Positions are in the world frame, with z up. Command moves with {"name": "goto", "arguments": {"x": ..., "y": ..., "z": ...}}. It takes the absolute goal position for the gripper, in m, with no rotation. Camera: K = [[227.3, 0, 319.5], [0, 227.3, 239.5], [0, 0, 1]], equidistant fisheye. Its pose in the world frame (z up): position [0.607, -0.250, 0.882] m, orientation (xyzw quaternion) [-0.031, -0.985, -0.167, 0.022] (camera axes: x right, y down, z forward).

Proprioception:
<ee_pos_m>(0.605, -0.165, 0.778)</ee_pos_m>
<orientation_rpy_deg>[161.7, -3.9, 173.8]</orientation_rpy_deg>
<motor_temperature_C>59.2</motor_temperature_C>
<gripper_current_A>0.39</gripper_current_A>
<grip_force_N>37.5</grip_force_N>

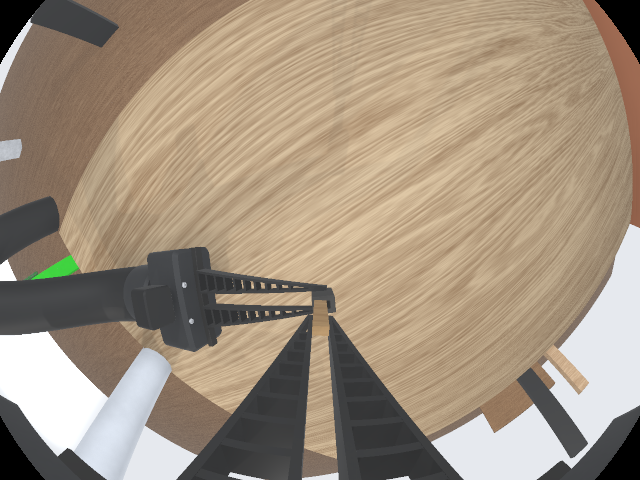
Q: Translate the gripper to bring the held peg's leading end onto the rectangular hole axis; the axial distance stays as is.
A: {"name": "goto", "arguments": {"x": 0.602, "y": -0.163, "z": 0.779}}

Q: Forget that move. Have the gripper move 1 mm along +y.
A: {"name": "goto", "arguments": {"x": 0.605, "y": -0.164, "z": 0.778}}
